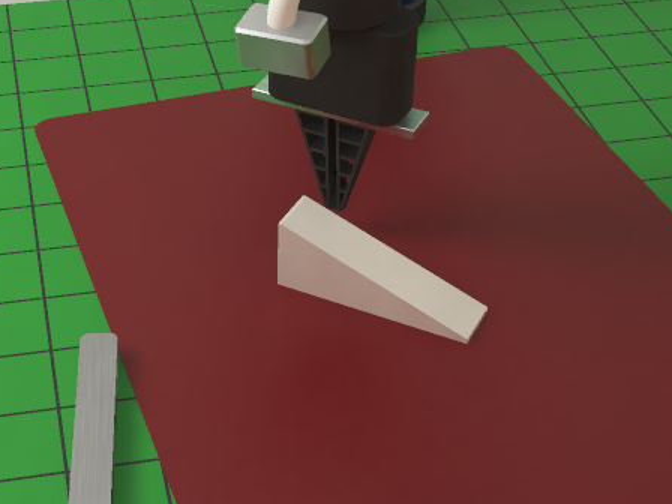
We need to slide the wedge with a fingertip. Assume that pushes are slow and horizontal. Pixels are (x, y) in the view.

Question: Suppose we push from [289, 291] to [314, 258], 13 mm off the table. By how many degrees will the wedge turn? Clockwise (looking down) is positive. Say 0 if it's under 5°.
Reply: 17
